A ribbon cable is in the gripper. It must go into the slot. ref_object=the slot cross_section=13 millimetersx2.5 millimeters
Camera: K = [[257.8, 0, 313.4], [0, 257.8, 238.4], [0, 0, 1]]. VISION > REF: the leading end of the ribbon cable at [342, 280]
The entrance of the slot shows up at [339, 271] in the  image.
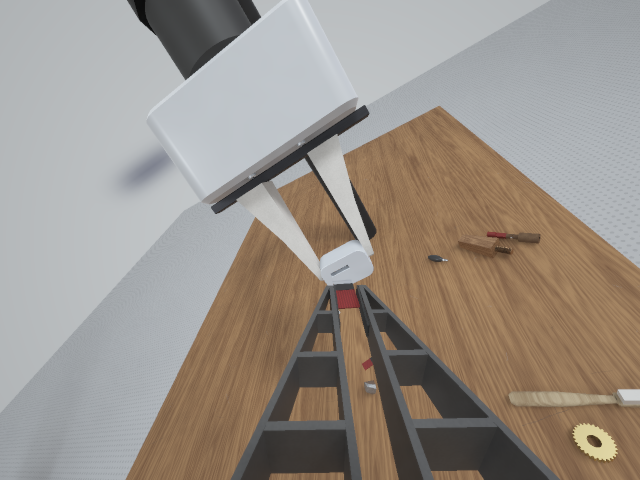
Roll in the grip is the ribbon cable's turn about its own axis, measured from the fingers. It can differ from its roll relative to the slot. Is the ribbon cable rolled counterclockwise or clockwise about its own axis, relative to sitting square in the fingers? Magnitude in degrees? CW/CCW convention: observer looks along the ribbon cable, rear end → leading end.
counterclockwise, 2°

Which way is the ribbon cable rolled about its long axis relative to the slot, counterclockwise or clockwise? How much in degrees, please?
clockwise, 29°

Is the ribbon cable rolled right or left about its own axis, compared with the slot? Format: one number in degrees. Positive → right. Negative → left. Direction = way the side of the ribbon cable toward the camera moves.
29

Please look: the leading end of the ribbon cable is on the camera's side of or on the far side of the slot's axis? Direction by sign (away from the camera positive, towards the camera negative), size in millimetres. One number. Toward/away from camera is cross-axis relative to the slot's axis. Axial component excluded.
0.3

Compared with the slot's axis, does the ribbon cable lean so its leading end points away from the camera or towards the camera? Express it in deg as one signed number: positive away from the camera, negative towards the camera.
-1
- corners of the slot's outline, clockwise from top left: [330, 274], [347, 265], [349, 267], [332, 276]
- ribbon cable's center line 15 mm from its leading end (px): [346, 295]
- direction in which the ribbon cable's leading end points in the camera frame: [-0.05, -0.43, 0.90]
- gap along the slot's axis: 10.8 mm
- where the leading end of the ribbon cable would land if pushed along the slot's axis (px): [340, 271]
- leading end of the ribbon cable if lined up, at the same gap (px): [341, 280]
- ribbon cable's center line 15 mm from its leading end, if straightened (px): [344, 295]
